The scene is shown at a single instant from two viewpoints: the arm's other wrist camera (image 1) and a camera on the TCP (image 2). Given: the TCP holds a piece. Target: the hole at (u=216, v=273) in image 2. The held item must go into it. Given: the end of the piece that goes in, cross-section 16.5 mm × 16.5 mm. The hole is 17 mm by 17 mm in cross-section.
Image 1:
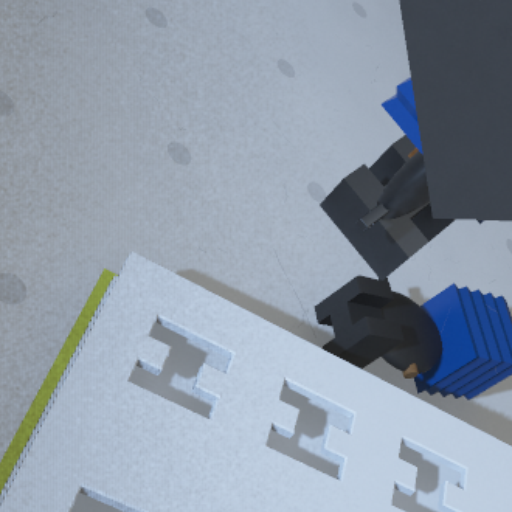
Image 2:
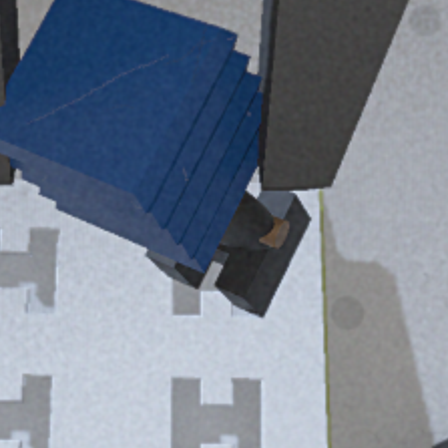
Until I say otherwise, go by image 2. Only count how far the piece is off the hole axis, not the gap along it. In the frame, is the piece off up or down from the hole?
down
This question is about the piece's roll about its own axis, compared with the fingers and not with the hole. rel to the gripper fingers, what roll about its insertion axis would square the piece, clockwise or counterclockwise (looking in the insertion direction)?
counterclockwise
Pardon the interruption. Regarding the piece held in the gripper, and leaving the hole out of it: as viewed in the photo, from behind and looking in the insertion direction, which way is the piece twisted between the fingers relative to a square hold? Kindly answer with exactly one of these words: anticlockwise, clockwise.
clockwise
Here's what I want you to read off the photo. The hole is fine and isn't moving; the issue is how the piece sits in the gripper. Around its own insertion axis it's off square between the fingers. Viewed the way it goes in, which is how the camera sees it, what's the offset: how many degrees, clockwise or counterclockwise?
28 degrees clockwise
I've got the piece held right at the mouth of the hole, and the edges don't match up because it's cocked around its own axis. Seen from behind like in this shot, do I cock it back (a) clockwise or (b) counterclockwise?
b
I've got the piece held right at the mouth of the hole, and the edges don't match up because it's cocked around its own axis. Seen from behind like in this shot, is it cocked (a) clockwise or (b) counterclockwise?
a
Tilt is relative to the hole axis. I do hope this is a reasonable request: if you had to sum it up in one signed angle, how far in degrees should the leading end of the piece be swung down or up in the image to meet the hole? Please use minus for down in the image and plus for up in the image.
+4°
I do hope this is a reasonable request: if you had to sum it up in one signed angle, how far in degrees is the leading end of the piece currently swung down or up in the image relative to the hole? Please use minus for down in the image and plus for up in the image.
-4°
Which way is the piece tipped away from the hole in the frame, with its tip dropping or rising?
dropping
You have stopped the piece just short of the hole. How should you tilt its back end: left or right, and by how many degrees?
Right, 19°
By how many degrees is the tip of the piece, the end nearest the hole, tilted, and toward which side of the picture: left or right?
19° to the right
